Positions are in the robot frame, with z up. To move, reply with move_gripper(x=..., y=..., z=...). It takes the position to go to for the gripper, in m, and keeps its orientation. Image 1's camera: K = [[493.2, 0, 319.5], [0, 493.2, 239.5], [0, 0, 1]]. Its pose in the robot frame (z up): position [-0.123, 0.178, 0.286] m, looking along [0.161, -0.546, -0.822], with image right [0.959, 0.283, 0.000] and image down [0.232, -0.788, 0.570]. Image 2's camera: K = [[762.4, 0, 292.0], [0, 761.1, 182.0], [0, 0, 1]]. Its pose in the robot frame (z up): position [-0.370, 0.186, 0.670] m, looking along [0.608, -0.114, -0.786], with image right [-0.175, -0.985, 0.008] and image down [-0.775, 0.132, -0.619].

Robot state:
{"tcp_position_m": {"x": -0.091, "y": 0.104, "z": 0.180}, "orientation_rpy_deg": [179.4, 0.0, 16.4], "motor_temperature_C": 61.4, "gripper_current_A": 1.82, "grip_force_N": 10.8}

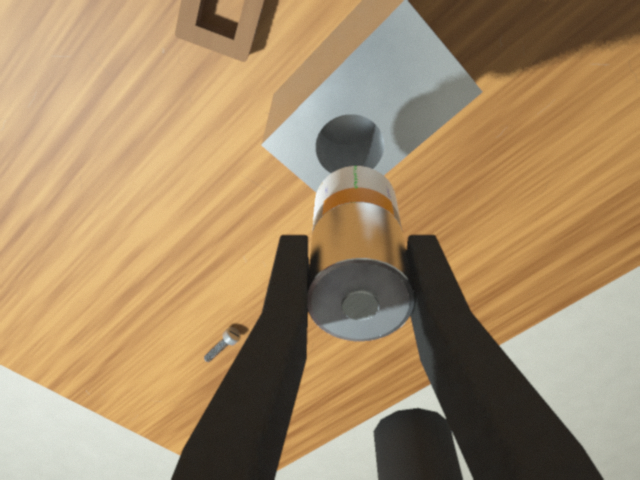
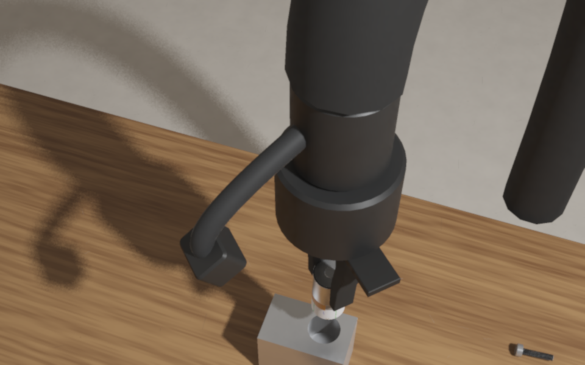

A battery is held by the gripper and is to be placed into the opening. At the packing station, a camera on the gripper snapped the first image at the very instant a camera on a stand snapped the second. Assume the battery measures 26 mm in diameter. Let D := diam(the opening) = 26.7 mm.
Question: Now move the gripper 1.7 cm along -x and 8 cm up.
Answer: move_gripper(x=-0.108, y=0.104, z=0.260)
